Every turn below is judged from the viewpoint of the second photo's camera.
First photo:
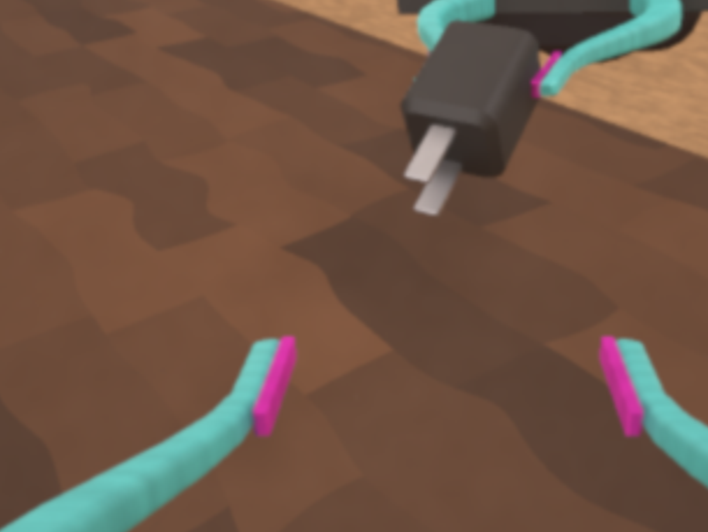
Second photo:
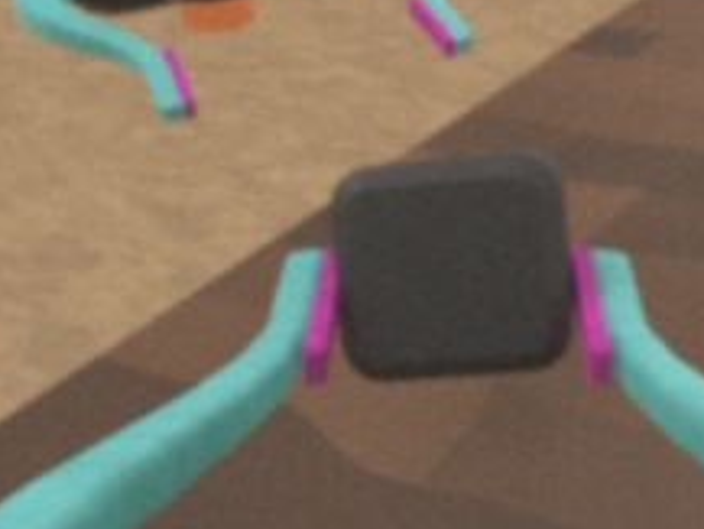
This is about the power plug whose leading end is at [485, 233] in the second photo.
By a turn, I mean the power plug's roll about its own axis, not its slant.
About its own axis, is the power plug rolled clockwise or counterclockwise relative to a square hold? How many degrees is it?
counterclockwise, 5 degrees
